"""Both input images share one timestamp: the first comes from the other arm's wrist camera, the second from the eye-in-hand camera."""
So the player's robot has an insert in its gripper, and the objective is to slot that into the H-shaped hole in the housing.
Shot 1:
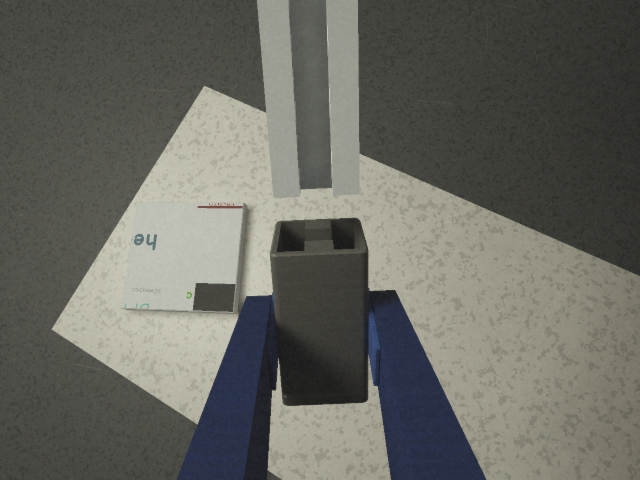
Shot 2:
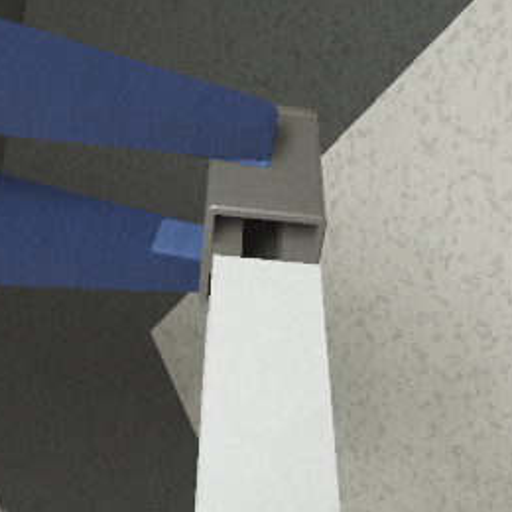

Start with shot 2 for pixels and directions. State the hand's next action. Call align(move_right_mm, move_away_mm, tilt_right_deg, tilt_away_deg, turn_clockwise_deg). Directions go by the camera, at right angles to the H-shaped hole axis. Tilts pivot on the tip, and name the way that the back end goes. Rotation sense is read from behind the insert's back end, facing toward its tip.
align(0.0, 0.0, 0, 0, 0)
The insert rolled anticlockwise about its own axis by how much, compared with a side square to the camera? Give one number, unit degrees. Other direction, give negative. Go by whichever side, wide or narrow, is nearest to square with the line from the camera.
-7
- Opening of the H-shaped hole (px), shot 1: (318, 234)
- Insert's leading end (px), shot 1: (316, 184)
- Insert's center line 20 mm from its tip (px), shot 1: (311, 85)
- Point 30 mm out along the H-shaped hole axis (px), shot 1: (312, 93)
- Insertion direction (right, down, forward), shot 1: [0.04, 0.92, 0.39]
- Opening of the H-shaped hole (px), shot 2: (260, 263)
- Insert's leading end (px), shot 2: (260, 303)
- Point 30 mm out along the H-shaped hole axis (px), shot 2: (260, 378)
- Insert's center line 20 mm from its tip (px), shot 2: (261, 384)
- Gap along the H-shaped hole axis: 11.4 mm
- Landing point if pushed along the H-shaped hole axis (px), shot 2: (260, 263)
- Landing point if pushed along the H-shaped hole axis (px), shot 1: (318, 234)
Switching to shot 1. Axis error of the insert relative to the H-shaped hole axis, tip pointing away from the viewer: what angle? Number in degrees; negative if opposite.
0
